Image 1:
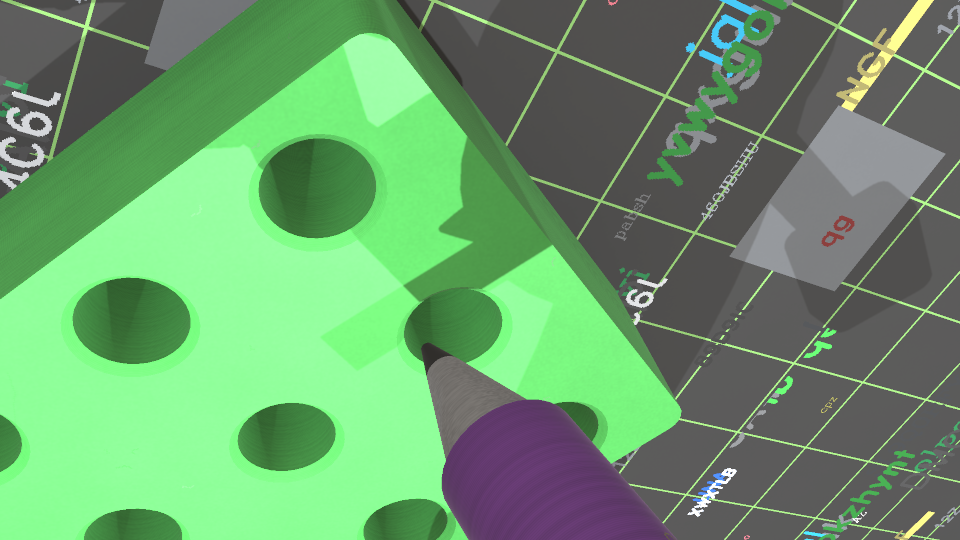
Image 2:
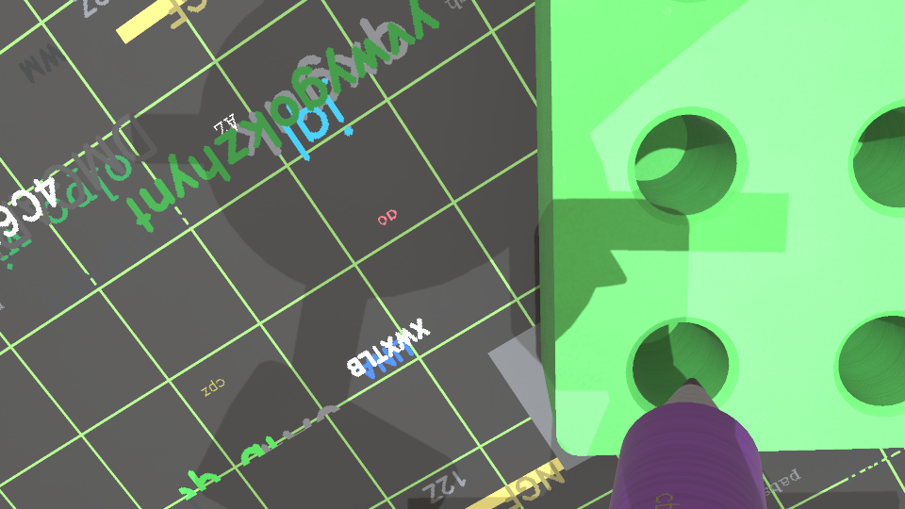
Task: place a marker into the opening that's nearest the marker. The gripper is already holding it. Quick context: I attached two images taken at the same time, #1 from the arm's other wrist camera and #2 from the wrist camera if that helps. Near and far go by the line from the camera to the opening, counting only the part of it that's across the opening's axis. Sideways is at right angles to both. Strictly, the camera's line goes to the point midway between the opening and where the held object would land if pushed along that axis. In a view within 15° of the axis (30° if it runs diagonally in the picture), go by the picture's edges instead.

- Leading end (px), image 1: (426, 348)
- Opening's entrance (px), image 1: (319, 195)
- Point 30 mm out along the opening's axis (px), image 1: (335, 301)
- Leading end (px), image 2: (692, 382)
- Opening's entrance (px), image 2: (682, 370)
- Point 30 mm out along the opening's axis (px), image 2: (721, 434)
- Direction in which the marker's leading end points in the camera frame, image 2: [0.27, -0.25, 0.93]
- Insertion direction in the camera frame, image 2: [0.03, -0.25, 0.97]
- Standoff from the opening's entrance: 36 mm
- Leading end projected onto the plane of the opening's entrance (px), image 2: (650, 315)
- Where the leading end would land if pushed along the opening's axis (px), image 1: (392, 218)
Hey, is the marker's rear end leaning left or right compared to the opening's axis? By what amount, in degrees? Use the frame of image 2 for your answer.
Left, 12°
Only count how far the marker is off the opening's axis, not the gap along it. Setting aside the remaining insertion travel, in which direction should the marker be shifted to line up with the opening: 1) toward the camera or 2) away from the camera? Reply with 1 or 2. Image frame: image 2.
2
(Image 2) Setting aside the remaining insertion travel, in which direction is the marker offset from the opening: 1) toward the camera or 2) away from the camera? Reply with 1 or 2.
1
